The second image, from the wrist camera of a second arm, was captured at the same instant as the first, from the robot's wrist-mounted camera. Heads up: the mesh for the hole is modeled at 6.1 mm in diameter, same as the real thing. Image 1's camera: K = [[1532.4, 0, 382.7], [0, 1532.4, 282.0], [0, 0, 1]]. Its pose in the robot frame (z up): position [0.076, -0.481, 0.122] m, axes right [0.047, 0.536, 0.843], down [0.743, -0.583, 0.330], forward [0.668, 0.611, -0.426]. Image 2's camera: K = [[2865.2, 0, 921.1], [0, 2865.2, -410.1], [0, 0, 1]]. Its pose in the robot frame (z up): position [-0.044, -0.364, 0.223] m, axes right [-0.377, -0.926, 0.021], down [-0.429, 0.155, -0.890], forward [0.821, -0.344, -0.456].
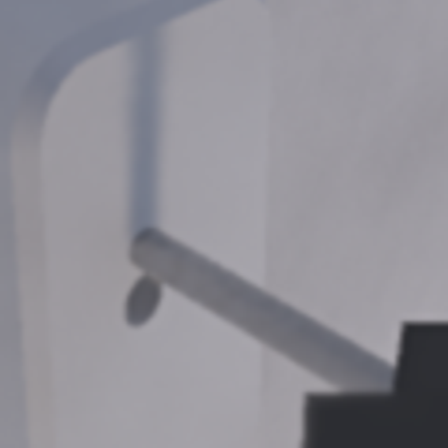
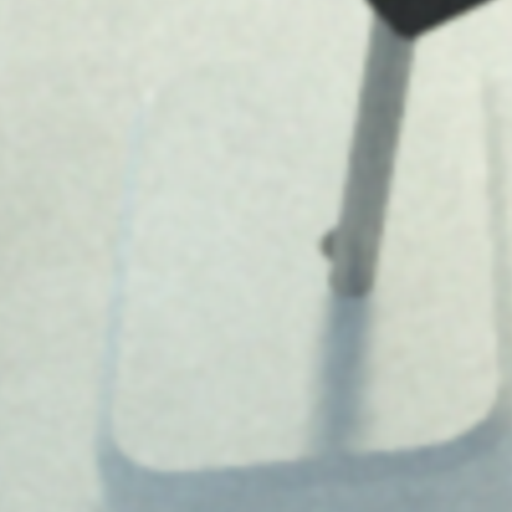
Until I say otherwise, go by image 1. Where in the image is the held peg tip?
(146, 247)
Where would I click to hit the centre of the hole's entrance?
(143, 299)
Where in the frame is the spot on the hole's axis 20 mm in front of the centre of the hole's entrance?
(304, 368)
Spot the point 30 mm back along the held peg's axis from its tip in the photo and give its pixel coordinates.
(360, 374)
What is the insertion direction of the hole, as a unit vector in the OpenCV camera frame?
[-0.84, -0.33, 0.43]
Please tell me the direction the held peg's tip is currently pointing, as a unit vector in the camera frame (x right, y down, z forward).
[-0.72, -0.39, 0.57]
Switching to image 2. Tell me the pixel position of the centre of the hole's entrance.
(349, 242)
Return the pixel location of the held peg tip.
(350, 282)
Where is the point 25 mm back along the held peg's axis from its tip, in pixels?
(386, 73)
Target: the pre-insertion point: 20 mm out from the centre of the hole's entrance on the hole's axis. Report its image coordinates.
(335, 78)
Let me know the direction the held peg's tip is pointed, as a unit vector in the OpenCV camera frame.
[-0.22, 0.88, 0.43]
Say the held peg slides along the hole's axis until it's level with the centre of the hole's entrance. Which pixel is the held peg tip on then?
(351, 286)
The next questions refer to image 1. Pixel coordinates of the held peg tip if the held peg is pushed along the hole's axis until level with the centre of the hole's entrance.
(142, 245)
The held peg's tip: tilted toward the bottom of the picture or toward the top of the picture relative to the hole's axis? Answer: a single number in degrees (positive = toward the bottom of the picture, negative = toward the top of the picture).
-6
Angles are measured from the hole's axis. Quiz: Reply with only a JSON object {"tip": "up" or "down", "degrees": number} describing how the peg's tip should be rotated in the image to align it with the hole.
{"tip": "down", "degrees": 6}
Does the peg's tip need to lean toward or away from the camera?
It needs to lean toward the camera.
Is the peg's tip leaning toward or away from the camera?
It's leaning away from the camera.
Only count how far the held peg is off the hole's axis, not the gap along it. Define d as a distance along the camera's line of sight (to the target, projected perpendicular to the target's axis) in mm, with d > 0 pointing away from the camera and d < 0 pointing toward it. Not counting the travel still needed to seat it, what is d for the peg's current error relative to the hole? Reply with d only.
-4.2
